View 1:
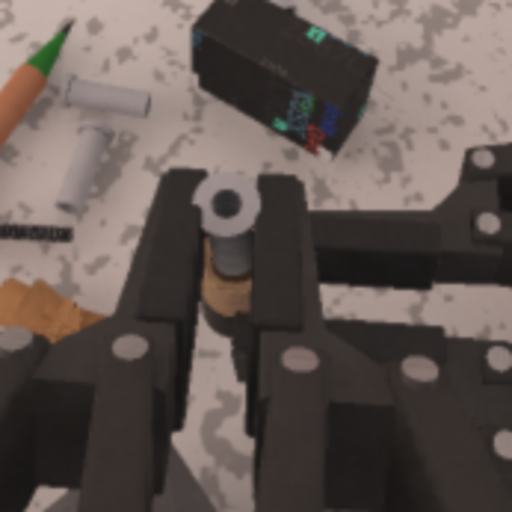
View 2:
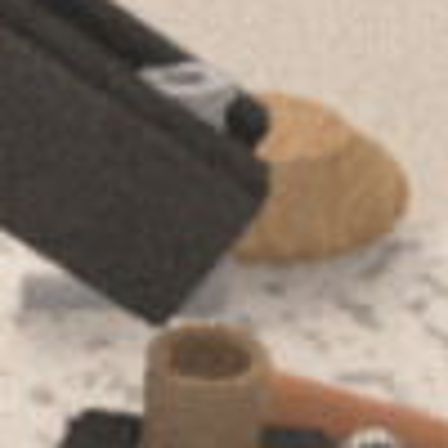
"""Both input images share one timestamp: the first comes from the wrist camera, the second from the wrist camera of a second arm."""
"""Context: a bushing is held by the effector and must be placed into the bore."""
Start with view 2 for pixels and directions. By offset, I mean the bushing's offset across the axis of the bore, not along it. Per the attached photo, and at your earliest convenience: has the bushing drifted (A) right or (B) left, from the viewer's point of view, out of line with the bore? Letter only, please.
B

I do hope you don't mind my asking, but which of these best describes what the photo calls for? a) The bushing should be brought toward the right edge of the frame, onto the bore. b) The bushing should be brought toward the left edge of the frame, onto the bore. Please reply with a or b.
a

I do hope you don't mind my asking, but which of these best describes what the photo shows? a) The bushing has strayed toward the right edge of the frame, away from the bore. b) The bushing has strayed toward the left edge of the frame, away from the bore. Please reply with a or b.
b

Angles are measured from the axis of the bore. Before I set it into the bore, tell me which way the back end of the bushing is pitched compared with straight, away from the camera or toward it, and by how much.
Away from the camera by 2.8°

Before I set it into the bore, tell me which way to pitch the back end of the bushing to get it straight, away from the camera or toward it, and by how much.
Toward the camera by 2.8°

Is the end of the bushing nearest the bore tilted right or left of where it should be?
right

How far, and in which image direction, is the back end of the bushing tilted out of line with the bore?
6.5° to the left

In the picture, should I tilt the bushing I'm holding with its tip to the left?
Yes
